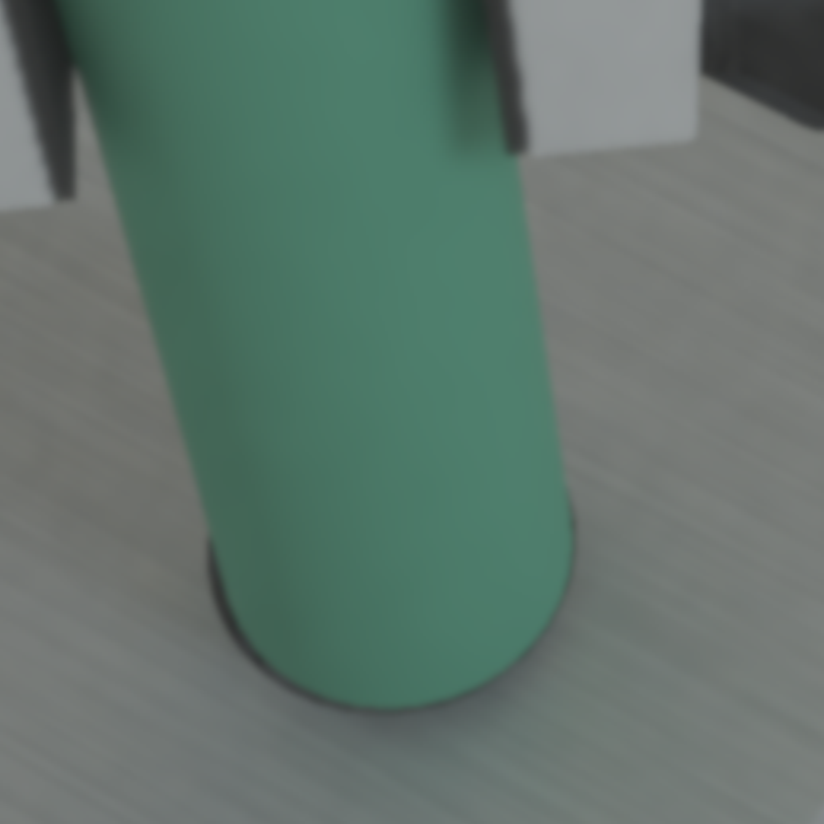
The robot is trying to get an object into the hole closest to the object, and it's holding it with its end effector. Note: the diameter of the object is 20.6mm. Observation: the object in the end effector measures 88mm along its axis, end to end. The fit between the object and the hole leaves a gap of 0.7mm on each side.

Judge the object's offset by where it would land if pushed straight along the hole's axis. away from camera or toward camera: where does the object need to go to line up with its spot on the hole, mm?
away from camera, 1.3 mm

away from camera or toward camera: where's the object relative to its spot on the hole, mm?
toward camera, 1.3 mm

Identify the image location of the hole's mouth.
[391, 544]

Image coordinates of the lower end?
[400, 560]

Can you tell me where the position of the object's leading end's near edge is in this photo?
[428, 686]

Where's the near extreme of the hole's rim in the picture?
[427, 709]

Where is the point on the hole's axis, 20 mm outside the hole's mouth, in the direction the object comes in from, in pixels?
[357, 388]

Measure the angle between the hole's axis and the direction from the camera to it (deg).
26.3°

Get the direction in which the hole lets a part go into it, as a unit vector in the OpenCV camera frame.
[0.03, 0.52, 0.86]

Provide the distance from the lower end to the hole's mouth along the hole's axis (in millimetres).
0.2 mm

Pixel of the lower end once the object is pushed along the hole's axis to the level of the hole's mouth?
[401, 562]
